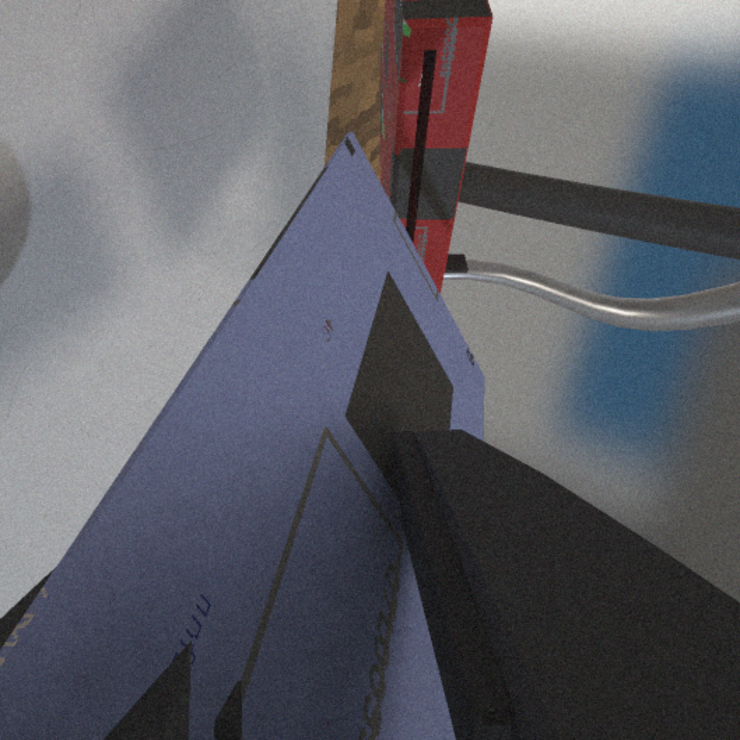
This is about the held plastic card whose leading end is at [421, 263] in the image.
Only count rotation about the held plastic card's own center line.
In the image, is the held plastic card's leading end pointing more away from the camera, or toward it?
Away
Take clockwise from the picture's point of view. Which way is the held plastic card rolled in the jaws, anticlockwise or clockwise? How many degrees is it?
Anticlockwise, 25.9°
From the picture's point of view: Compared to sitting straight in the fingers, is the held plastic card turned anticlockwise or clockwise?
Anticlockwise
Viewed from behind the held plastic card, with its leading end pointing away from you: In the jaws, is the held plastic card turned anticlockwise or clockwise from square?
Anticlockwise
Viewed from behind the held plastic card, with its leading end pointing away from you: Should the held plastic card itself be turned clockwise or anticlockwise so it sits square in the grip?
Clockwise
